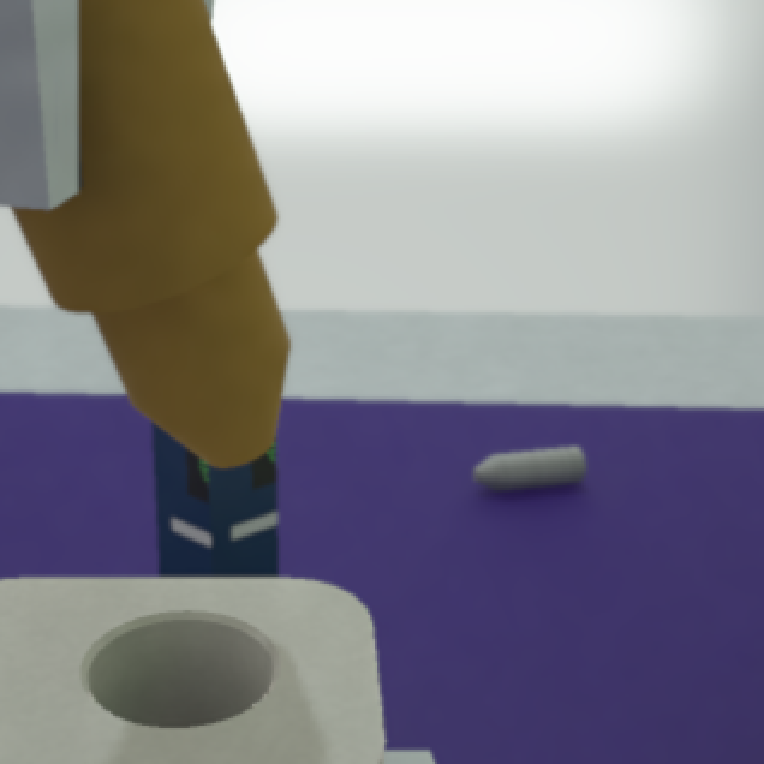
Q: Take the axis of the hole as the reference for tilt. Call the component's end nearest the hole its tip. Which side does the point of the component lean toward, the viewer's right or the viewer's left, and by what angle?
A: The viewer's right, 18°

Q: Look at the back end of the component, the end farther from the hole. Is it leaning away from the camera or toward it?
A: Toward it

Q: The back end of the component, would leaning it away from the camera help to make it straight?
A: Yes

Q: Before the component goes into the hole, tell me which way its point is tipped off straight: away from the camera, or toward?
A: Away

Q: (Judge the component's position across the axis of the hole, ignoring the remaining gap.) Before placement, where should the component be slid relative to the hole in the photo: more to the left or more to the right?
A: It should be slid more to the left.

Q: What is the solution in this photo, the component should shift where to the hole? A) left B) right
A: A

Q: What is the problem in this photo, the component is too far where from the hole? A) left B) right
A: B

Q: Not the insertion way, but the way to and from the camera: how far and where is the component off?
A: 12.8 mm too far from the camera
